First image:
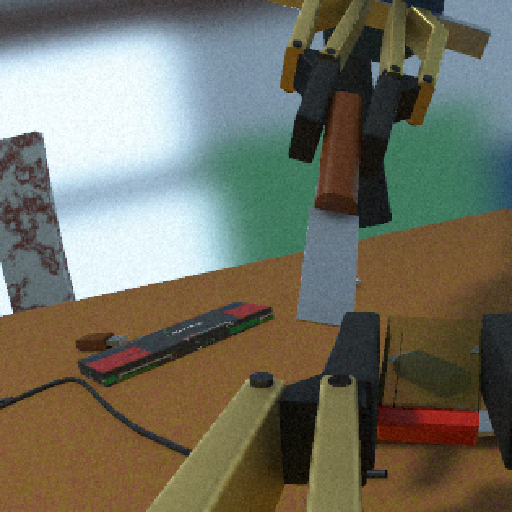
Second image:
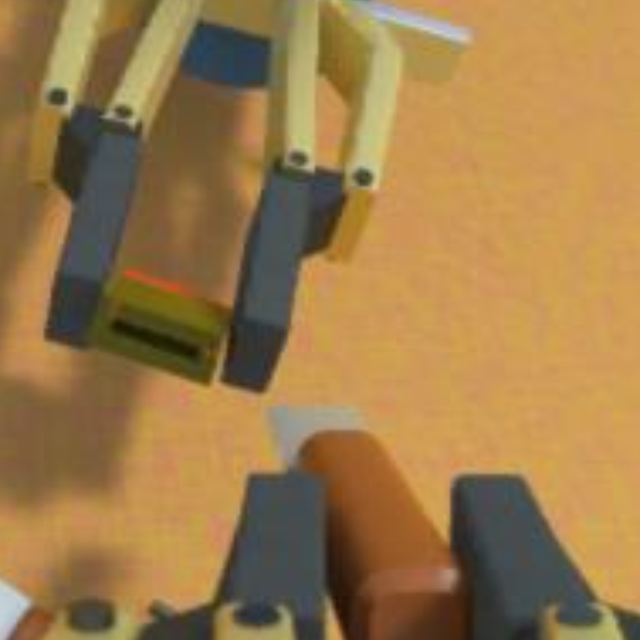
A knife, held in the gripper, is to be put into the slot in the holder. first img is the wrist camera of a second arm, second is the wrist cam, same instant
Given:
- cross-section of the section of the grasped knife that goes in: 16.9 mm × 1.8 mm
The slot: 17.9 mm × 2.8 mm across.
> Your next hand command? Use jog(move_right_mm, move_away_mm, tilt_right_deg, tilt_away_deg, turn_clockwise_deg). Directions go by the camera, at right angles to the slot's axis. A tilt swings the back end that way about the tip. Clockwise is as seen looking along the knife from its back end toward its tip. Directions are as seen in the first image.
jog(31.2, -7.3, 6, 2, 18)
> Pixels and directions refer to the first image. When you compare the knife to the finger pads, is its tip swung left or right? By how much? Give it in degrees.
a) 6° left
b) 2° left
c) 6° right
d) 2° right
c
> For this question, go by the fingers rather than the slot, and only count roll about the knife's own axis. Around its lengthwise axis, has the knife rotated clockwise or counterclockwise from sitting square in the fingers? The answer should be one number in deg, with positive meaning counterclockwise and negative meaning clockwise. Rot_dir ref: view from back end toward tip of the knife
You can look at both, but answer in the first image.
0
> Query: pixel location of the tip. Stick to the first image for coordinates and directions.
(324, 324)
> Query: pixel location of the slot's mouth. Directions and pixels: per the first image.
(435, 328)
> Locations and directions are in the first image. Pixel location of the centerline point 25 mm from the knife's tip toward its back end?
(330, 258)
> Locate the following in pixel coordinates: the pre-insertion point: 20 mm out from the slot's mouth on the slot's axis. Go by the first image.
(438, 274)
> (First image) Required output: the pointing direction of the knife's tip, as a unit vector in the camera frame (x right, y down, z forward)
[0.00, 0.74, -0.67]
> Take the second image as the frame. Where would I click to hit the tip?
(308, 406)
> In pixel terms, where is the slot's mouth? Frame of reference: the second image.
(154, 340)
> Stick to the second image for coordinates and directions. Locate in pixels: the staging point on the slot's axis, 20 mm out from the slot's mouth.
(140, 363)
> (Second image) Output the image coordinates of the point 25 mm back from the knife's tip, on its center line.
(324, 439)
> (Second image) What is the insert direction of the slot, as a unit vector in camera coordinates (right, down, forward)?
[-0.02, -0.15, 0.99]
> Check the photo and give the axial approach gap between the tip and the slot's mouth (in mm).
1.1 mm
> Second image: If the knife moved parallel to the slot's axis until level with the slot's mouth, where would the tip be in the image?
(308, 404)
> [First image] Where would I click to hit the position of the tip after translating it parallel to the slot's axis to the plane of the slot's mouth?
(324, 327)
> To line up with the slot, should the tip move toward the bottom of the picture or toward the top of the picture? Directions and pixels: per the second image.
Up
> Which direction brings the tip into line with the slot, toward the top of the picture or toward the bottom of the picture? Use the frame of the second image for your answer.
Up
